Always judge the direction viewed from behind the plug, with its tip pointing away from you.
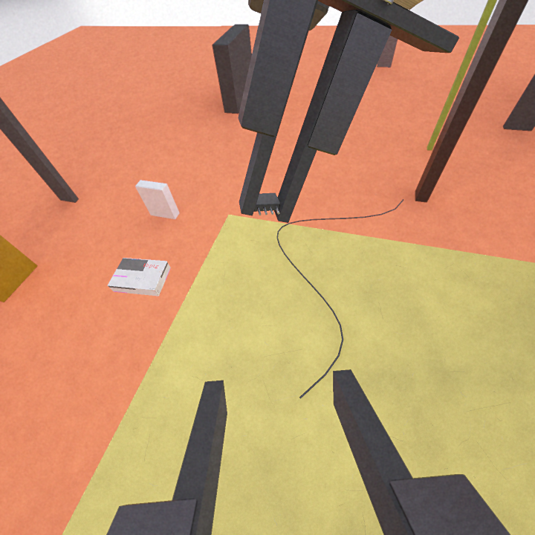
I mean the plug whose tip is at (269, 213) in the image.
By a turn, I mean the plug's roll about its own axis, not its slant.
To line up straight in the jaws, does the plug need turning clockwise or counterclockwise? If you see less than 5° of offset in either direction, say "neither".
Counterclockwise
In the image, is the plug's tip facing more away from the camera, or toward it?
Toward
